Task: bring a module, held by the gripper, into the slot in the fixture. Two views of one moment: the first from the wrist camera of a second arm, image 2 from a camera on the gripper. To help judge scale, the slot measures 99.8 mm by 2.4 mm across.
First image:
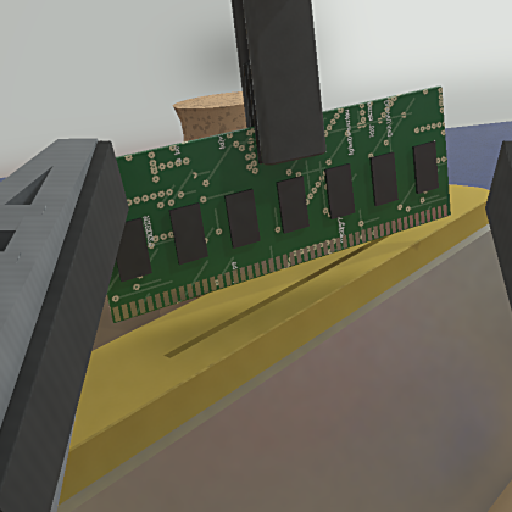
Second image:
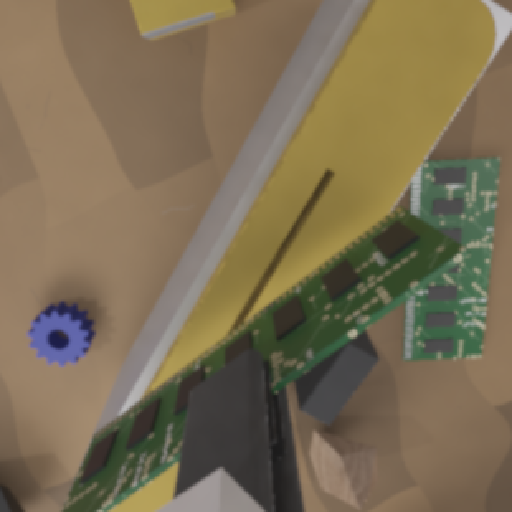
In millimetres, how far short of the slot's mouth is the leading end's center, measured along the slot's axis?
5.6 mm
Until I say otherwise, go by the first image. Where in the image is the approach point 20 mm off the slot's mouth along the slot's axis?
(306, 205)
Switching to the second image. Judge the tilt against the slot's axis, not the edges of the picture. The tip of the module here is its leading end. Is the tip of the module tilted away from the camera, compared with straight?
Yes
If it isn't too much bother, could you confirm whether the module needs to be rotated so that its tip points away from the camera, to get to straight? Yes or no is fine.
No
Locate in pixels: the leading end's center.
(240, 328)
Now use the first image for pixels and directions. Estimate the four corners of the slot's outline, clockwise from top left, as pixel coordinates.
(170, 351), (406, 221), (413, 222), (176, 354)
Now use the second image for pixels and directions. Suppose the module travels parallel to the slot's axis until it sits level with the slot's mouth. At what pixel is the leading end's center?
(240, 318)
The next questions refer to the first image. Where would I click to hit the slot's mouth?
(313, 275)
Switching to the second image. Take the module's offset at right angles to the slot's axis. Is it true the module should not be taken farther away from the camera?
No
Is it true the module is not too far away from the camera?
Yes
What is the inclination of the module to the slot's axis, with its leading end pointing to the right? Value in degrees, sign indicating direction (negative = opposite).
0
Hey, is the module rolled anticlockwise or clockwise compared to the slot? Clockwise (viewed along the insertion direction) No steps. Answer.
Clockwise
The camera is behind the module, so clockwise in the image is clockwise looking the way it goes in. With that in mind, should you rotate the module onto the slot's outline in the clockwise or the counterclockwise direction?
Rotate it in the counterclockwise direction.
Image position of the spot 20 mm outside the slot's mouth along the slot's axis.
(230, 373)
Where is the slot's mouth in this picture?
(232, 333)
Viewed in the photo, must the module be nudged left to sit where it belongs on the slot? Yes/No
Yes
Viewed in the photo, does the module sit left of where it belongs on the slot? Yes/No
No
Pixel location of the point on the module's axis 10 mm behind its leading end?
(240, 345)
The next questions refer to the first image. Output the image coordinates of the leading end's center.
(300, 262)
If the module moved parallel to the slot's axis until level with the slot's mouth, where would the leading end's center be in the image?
(302, 282)
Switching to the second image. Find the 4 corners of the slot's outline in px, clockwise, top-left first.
(323, 175), (331, 180), (156, 465), (148, 462)
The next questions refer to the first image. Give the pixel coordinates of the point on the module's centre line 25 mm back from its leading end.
(288, 173)
